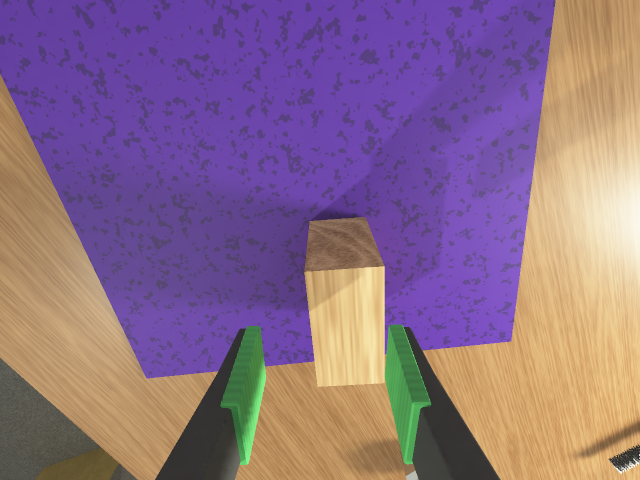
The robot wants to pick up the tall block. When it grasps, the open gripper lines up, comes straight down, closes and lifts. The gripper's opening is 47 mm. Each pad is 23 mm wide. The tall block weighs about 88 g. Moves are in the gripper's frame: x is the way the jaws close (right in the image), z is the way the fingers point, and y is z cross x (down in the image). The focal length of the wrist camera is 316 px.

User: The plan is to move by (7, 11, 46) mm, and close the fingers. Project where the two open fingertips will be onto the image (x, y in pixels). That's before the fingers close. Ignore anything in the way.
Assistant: (292, 305) and (381, 305)

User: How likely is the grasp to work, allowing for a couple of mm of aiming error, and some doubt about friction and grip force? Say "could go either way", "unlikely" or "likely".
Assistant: could go either way

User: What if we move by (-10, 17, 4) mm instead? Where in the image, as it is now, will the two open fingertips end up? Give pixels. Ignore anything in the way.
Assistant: (245, 377) and (357, 376)

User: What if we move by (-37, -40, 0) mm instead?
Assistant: (142, 260) and (282, 258)

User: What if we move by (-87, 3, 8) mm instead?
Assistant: (56, 345) and (169, 344)
